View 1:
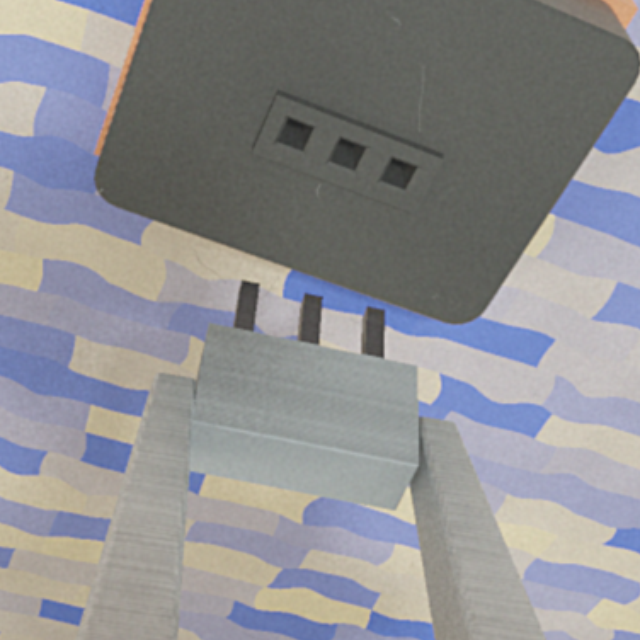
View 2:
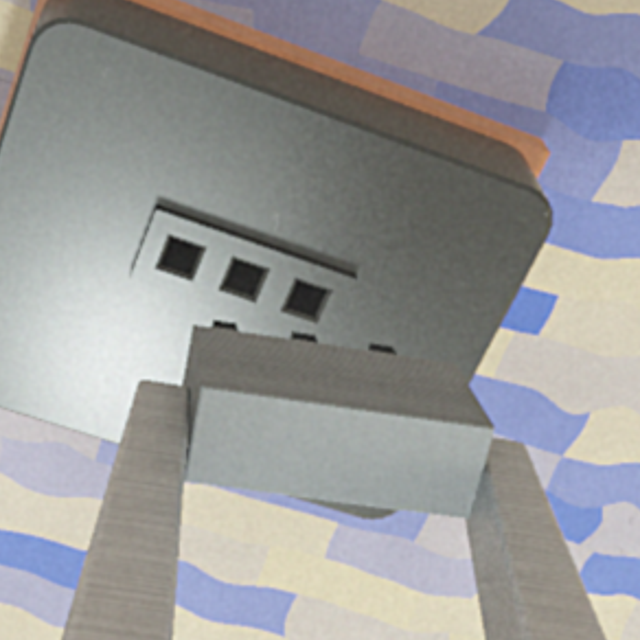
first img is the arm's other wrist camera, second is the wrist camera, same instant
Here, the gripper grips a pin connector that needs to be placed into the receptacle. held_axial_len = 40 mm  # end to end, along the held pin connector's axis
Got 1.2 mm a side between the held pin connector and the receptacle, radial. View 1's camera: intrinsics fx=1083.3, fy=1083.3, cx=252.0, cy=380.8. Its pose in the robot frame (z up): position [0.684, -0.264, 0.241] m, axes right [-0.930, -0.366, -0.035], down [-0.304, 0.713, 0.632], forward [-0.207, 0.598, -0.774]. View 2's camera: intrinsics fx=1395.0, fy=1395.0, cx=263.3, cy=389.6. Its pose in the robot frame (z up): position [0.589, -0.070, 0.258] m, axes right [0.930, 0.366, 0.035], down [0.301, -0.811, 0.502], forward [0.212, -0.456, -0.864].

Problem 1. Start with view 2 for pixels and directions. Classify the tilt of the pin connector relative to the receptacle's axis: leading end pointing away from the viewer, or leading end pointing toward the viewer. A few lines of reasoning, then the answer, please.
If it were straight, the pin connector would be seen about 28° from end-on
It's seen about 21° from end-on
Its rear end leans 28 - 21 = 7° toward the viewer, so its leading end points away from the viewer
=> Away
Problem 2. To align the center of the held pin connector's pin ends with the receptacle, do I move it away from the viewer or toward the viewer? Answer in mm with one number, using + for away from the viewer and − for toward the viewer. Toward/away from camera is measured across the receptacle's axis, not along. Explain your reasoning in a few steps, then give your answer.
View 2: leading end at (301, 344), receptacle at (244, 279)
View 1: leading end at (311, 301), receptacle at (347, 156)
Let g be the gap along the axis, d the offset away from view 2's camera, and s the offset to the right in view 2
s ≈ 8.4 mm
In view 2 it looks 10.1 mm out along the axis: 0.43 g + 0.9 d - 0.03 s = 10.1
In view 1 it looks 26.0 mm out along the axis: 0.46 g - 0.89 d - 0.04 s = 26.0
Solving: g = 41.3 mm, d = -8.2 mm
=> +8.2
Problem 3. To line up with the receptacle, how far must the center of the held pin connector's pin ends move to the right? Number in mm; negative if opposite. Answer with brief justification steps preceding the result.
Leading end at (301, 344), receptacle at (244, 279)
Gap along the axis ≈ 41.0 mm
Pushed straight in, it lands at (287, 233)
Its miss has a component of 47.3 px to the right
Scale that way ≈ 5.66 px/mm
Offset = 47.3 / 5.66 = 8.4 mm
=> -8.4
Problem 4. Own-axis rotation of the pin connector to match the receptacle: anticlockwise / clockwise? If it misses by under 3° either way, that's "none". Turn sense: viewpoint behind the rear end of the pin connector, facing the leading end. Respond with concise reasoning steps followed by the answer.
Across its leading end, its midline runs from (210, 330) to (389, 357)
Matched to the receptacle, that would run from (214, 315) to (385, 371)
So it's rolled about 10° anticlockwise
=> Clockwise
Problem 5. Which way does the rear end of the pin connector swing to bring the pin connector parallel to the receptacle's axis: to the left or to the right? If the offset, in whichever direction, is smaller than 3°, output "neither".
Left
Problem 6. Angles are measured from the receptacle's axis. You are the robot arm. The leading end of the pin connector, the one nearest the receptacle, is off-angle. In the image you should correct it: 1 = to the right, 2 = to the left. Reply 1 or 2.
1
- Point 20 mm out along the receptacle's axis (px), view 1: (351, 204)
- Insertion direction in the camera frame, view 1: [0.03, -0.63, 0.77]
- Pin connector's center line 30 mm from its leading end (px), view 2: (329, 423)
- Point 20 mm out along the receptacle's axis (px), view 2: (246, 331)
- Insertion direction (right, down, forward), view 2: [-0.03, -0.50, 0.86]
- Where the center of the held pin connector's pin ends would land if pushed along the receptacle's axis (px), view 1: (310, 192)
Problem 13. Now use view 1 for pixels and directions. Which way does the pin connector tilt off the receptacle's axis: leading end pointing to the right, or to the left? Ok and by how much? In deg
Right, 4°
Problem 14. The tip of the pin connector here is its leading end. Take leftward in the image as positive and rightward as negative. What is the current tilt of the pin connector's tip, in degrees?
-4°
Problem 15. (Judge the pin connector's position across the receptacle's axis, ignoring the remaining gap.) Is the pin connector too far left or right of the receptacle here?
left
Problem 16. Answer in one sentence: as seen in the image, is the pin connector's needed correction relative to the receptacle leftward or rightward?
Its needed correction is rightward.
